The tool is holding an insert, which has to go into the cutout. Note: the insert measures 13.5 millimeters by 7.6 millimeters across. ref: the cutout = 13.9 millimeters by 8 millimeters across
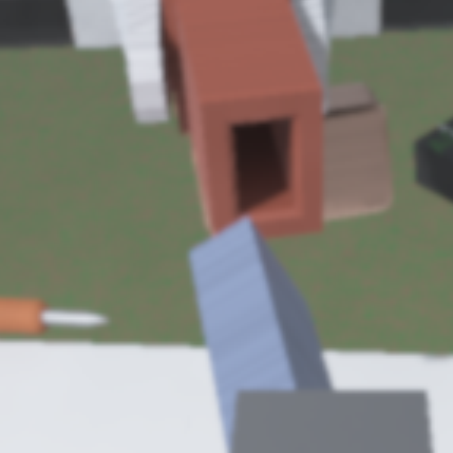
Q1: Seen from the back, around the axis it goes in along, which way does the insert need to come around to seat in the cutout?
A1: Clockwise
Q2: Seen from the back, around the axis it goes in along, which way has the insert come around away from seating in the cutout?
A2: Counterclockwise
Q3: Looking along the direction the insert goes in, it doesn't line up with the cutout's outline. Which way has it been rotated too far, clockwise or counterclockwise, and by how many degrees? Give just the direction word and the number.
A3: counterclockwise 27
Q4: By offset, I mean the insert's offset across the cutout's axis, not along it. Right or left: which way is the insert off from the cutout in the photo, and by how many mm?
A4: Left, 5.2 mm
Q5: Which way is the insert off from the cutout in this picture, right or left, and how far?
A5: Left, 5.2 mm
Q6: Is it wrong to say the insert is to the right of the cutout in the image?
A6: Yes
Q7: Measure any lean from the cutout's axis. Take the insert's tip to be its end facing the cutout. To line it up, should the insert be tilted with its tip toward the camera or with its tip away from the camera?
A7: Tilt it 6° with its tip toward the camera.
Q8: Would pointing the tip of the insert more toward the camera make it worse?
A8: No
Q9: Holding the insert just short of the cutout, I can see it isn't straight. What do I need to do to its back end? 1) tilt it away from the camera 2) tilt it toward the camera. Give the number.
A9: 1
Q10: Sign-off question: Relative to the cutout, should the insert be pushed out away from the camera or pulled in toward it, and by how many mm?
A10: Out away from the camera, 6.1 mm
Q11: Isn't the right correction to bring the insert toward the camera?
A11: No
